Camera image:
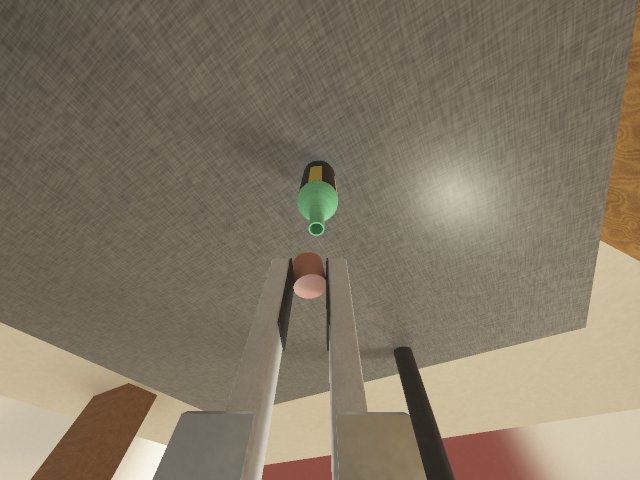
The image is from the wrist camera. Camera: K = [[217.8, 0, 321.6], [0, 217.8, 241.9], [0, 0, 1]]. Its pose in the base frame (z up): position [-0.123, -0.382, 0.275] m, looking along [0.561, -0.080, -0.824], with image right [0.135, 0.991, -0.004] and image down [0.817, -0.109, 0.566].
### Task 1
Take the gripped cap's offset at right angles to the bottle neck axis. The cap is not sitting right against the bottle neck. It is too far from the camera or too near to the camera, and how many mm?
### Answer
Too far from the camera, by 2.0 mm.
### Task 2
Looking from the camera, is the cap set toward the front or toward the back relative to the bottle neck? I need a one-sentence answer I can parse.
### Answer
It is set toward the back.
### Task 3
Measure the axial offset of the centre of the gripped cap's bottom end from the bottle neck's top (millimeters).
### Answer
39.8 mm
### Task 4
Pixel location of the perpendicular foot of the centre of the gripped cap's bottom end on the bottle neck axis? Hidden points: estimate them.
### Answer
(314, 262)
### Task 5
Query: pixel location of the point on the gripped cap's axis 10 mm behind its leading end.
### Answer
(309, 275)
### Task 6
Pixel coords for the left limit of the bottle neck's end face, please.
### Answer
(308, 228)
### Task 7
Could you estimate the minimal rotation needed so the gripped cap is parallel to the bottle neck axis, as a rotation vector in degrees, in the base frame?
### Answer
[8, -1, 0]
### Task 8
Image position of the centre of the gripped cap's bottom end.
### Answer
(307, 264)
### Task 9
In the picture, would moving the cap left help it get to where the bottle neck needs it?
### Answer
No
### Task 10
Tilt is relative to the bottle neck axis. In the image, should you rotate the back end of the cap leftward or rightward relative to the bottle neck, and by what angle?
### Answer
Leftward, 8.3°
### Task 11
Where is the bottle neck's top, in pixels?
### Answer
(316, 229)
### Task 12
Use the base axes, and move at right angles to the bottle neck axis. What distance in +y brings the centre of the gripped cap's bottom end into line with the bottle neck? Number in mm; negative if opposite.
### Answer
+4.6
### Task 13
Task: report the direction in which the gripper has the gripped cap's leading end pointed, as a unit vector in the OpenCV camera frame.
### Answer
[-0.14, -0.56, 0.81]
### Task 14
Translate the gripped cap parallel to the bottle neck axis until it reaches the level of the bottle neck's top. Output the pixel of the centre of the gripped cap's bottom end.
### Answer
(310, 230)
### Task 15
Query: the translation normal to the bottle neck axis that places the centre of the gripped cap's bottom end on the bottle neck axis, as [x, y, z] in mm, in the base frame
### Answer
[-1.0, 4.6, 0.0]
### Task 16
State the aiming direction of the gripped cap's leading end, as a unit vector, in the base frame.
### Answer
[-0.02, -0.14, -0.99]
